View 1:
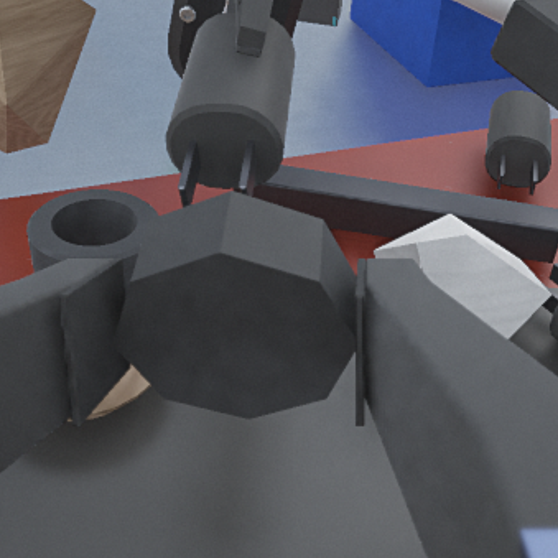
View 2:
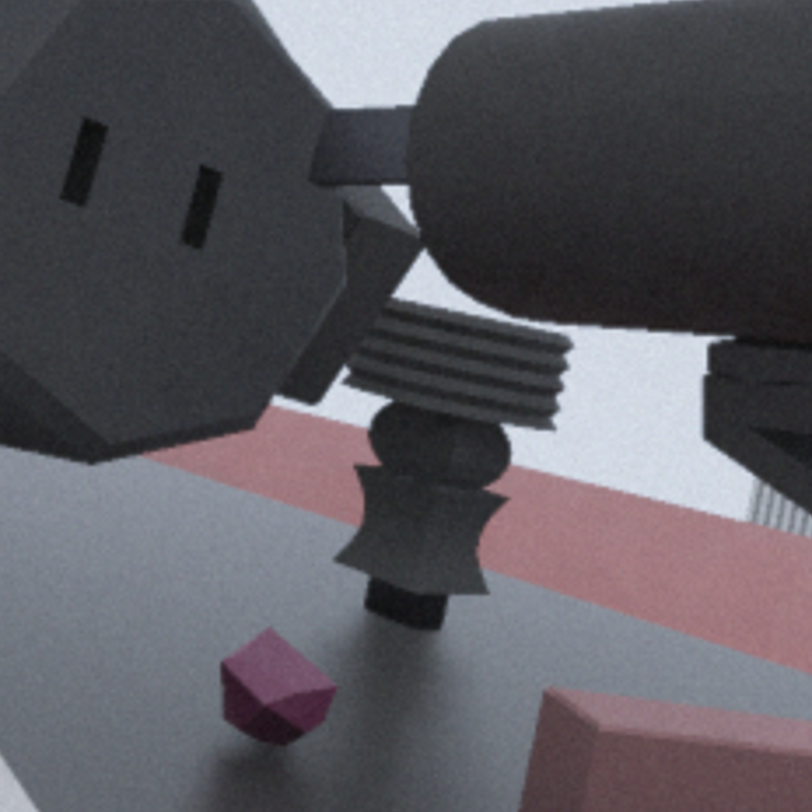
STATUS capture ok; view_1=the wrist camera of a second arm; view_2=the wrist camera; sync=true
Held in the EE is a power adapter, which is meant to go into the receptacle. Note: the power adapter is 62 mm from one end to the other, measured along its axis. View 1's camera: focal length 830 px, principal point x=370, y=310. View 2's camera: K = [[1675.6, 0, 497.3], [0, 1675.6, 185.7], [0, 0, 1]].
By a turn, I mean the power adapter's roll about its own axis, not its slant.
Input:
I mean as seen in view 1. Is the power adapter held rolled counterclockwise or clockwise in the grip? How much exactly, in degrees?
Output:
19° counterclockwise

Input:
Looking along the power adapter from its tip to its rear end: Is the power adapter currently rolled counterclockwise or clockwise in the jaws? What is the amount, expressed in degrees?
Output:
19° counterclockwise

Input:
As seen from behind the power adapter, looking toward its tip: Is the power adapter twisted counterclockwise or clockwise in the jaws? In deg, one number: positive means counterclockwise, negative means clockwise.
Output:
-19

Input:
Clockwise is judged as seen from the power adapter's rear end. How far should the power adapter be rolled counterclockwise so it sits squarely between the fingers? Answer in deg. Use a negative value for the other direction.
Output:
+19
